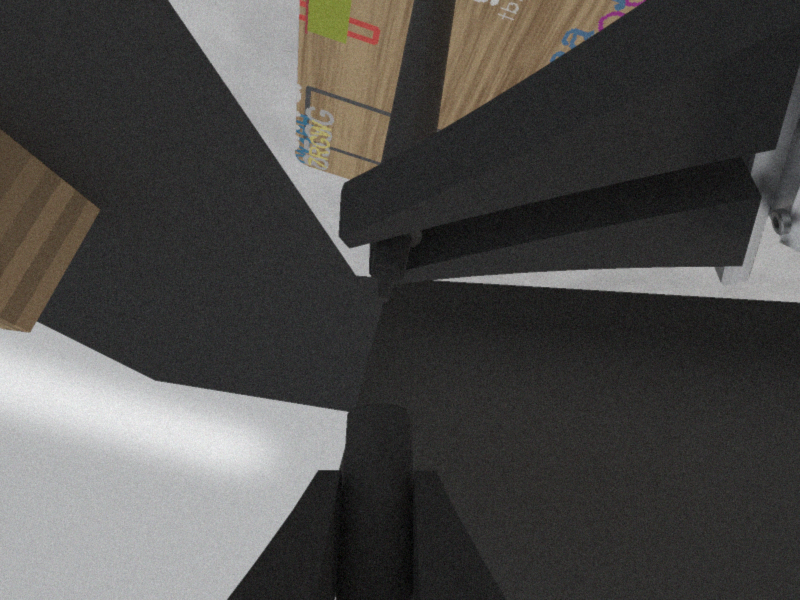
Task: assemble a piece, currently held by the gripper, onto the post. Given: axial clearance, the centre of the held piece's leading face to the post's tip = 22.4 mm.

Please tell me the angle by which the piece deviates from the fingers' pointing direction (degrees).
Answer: 44.1

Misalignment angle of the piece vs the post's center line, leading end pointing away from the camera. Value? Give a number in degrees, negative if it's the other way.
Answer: 5.9

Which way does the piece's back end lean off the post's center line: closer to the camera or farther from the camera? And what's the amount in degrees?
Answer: 5.9° closer

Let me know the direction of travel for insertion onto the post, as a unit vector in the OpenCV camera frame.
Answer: [0.14, -0.88, 0.46]

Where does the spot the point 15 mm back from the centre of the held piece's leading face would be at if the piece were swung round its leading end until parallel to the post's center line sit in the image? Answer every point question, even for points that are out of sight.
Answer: (365, 502)

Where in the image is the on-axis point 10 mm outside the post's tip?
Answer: (375, 345)

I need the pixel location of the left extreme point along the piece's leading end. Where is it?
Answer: (347, 413)

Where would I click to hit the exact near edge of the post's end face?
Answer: (383, 296)

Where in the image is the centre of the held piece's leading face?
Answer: (379, 414)

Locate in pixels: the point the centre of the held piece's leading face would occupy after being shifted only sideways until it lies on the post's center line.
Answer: (363, 409)

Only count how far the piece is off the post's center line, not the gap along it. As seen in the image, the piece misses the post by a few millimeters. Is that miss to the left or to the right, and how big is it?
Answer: To the right, 3 mm

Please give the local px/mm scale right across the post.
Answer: 5.1

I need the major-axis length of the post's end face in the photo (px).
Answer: 11

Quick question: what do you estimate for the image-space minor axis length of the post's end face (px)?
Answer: 5

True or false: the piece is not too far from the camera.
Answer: False

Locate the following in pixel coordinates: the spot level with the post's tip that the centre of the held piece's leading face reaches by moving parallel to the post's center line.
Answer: (397, 305)

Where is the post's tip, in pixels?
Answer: (383, 299)

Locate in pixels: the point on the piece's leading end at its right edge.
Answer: (412, 416)

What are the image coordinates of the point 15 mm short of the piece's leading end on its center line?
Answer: (377, 501)

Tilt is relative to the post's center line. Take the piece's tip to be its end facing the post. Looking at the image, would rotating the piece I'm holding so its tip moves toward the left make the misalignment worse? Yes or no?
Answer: Yes

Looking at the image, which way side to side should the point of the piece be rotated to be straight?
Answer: Right
